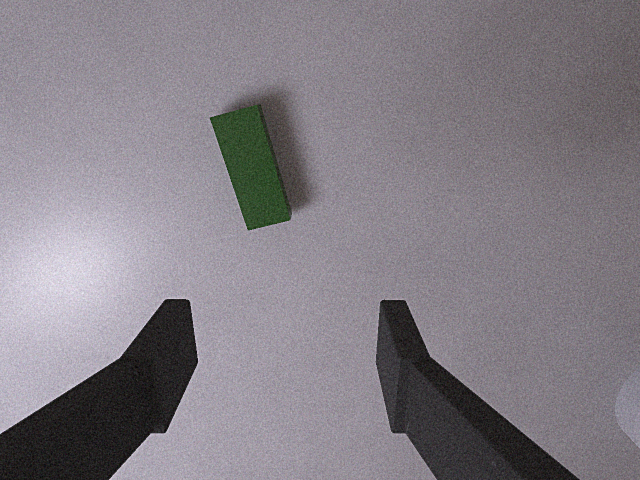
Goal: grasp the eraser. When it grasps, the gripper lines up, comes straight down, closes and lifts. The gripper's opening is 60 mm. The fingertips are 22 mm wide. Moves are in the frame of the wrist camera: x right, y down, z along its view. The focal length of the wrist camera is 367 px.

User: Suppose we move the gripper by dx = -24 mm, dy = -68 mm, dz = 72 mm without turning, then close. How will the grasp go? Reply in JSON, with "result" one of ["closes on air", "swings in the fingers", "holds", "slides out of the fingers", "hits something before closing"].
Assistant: {"result": "holds"}

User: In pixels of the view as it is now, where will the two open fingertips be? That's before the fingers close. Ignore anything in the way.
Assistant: (195, 168) and (309, 169)

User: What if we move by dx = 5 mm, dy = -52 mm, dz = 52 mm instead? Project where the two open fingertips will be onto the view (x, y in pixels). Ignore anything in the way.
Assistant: (243, 193) and (371, 193)

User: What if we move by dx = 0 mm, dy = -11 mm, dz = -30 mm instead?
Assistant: (153, 317) and (396, 318)

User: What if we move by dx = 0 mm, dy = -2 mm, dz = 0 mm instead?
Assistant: (194, 325) and (377, 326)

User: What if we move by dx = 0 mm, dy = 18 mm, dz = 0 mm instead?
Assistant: (194, 388) and (377, 388)

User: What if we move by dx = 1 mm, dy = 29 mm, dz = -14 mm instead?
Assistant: (182, 443) and (389, 443)

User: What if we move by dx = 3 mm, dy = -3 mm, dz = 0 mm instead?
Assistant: (202, 323) and (385, 324)

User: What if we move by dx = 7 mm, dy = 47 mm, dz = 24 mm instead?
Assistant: (234, 436) and (386, 436)
